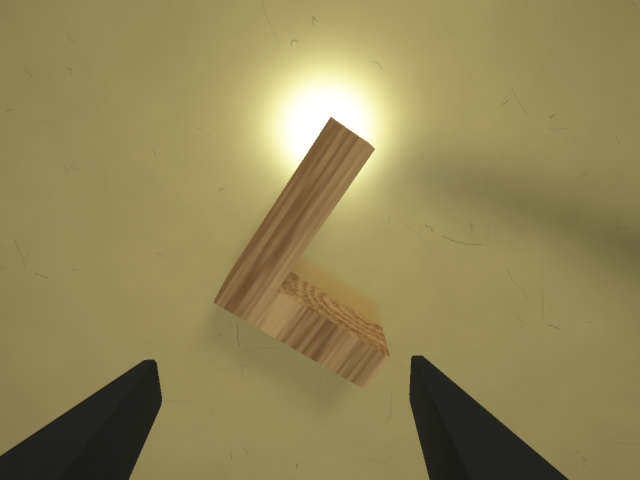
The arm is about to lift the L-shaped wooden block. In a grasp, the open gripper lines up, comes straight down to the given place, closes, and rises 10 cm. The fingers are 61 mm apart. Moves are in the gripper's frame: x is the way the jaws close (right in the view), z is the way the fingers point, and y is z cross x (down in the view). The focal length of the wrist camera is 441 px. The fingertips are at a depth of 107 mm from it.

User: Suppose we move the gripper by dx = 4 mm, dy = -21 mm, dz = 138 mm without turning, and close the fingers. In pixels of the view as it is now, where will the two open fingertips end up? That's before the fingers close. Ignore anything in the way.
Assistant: [253, 186] and [369, 184]

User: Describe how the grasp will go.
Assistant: It's held firmly, and lifts cleanly.

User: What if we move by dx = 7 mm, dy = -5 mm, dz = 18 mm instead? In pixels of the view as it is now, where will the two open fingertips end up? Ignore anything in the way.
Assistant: [204, 325] and [424, 321]

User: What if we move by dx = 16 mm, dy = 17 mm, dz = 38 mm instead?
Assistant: [251, 355] and [432, 352]

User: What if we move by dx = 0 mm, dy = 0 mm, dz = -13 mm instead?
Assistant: [137, 419] and [422, 415]

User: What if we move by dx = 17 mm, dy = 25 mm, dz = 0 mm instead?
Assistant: [235, 462] and [469, 459]
